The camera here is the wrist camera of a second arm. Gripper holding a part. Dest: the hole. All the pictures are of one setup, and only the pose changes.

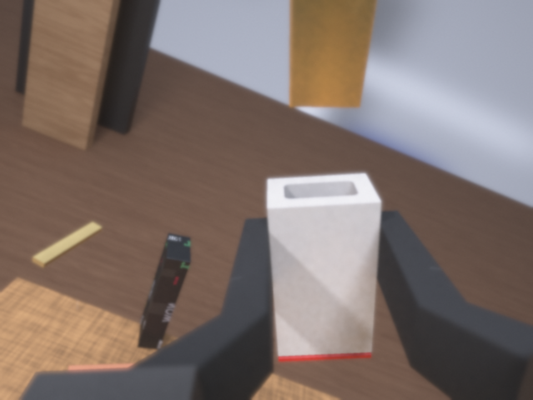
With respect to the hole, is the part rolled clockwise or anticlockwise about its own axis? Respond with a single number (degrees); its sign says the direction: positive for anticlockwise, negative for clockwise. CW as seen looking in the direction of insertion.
-5
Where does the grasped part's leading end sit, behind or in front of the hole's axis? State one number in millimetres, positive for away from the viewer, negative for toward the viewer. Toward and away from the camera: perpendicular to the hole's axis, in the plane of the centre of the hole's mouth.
1
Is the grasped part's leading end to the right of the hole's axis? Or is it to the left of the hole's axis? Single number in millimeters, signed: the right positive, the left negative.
1
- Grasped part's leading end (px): (324, 98)
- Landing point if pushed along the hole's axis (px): (324, 186)

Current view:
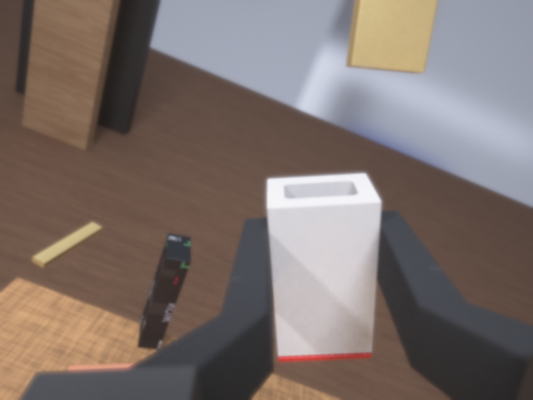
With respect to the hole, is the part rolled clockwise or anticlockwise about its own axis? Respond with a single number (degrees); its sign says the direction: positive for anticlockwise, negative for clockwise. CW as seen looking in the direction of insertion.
0
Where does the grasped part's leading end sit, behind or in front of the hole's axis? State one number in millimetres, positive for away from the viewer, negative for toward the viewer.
2
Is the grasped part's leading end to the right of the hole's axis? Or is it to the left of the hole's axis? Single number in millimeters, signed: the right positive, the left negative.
10
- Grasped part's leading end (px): (383, 69)
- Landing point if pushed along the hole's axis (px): (377, 185)
